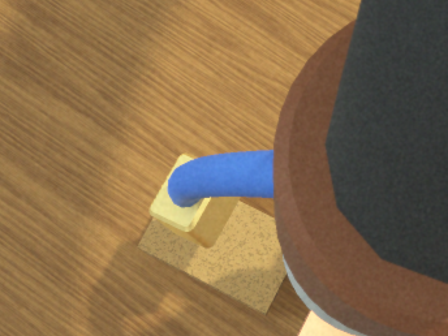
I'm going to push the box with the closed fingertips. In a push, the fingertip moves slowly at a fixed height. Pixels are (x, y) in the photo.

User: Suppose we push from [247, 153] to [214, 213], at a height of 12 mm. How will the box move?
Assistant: It slides, and turns counterclockwise by about 5° (seen from above).
